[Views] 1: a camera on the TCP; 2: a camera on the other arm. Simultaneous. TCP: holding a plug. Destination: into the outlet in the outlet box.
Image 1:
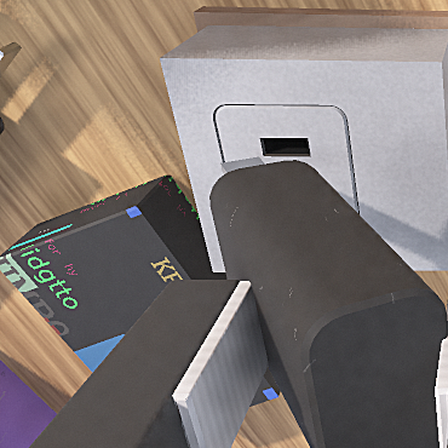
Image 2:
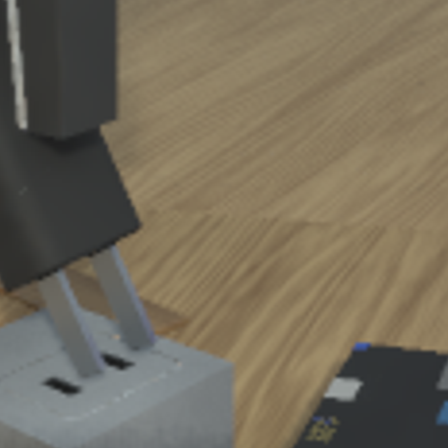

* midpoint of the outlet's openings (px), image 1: (291, 180)
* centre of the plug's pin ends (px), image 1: (247, 197)
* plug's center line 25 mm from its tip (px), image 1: (286, 253)
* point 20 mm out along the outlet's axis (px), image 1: (259, 231)
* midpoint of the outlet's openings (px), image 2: (88, 373)
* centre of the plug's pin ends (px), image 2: (119, 360)
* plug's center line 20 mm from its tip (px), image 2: (72, 254)
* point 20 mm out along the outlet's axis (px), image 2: (80, 267)
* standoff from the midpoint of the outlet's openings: 4 mm
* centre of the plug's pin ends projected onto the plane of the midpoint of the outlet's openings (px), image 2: (120, 381)
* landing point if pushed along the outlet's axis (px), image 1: (253, 188)

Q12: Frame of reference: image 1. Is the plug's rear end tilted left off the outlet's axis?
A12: no

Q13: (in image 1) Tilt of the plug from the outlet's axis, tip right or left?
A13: left

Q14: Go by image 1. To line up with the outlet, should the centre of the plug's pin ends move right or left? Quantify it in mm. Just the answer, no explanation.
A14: 7 mm right

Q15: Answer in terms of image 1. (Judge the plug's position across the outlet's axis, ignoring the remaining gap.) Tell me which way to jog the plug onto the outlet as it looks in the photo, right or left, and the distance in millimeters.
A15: Right, 7 millimeters

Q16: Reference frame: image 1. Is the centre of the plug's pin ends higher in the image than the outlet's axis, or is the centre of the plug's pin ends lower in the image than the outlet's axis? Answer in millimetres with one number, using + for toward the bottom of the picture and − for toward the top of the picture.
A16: 1

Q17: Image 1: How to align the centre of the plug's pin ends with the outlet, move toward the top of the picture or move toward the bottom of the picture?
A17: up

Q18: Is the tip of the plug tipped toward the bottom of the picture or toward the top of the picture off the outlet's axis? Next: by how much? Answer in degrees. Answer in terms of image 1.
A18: 0.7° down

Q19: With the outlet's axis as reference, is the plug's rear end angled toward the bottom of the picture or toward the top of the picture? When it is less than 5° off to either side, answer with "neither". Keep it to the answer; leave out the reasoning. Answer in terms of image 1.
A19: neither

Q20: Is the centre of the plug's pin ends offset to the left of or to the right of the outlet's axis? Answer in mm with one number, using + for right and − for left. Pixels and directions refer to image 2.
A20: 6

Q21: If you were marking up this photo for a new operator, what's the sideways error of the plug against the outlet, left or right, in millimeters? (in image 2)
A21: Right, 6 mm
